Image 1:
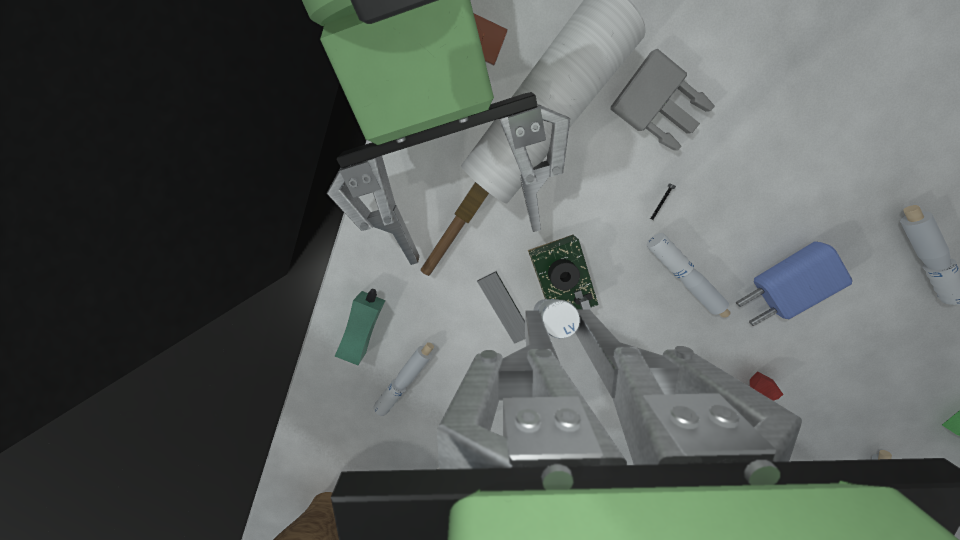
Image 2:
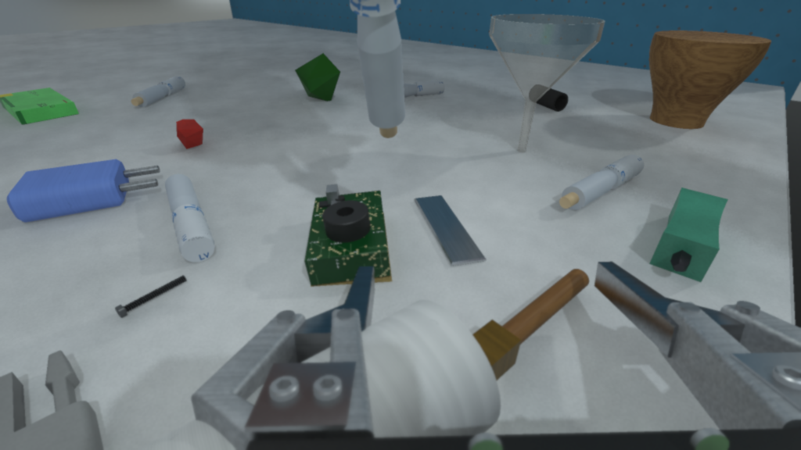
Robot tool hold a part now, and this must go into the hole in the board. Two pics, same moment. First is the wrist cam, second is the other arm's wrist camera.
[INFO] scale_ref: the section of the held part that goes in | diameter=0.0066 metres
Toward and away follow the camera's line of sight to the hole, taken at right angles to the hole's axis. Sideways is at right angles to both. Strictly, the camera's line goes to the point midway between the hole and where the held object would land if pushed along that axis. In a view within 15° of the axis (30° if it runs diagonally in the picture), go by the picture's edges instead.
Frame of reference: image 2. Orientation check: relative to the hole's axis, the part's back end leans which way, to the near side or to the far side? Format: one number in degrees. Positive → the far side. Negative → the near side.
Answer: -23

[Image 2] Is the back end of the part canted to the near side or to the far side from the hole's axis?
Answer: near side

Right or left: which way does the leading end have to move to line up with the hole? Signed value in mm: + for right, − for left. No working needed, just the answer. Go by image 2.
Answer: -21.1

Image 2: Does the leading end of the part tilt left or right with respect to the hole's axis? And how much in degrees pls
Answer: 2° right

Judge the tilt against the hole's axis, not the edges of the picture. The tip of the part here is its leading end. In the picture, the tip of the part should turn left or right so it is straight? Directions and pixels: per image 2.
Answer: left

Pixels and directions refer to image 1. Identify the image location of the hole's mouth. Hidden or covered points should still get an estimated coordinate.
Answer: [565, 277]

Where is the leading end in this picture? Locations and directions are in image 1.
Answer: [544, 310]

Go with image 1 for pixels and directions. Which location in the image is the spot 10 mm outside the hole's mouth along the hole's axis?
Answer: [569, 282]

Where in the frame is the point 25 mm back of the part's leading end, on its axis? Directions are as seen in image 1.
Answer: [548, 312]

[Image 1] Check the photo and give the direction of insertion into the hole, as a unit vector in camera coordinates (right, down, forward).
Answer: [-0.02, -0.32, 0.95]

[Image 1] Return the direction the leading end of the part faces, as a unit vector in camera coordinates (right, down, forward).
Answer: [0.11, 0.07, 0.99]

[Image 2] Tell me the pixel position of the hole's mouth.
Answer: [345, 211]

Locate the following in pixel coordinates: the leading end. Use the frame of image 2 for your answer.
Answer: [388, 132]

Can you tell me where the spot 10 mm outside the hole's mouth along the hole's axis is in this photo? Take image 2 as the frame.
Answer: [341, 190]

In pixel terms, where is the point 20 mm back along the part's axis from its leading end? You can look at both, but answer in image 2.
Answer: [384, 87]

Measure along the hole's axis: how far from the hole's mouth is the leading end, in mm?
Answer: 31.2 mm

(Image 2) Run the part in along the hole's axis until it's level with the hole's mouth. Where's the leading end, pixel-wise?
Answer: [395, 203]

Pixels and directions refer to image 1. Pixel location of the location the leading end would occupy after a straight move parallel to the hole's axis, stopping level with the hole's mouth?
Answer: [535, 290]
